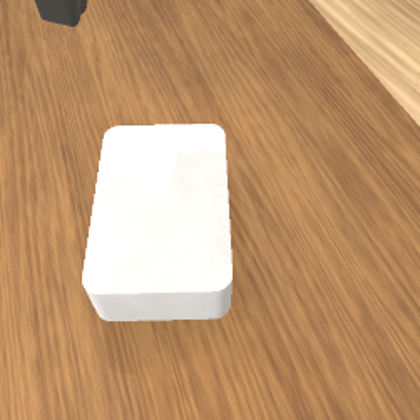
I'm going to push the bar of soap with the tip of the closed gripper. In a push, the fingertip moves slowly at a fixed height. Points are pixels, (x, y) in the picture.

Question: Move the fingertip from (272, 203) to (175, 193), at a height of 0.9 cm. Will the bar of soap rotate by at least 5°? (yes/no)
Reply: yes
